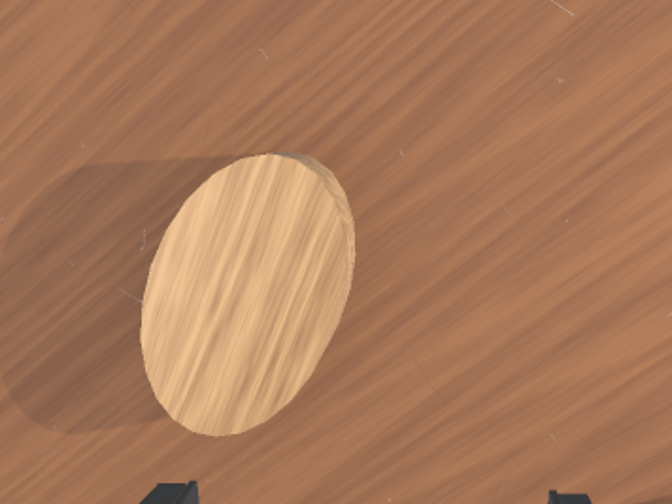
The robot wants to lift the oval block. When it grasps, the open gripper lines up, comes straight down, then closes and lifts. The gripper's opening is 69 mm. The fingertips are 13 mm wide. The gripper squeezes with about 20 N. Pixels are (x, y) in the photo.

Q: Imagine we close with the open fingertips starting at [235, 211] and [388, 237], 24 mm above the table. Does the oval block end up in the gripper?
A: No
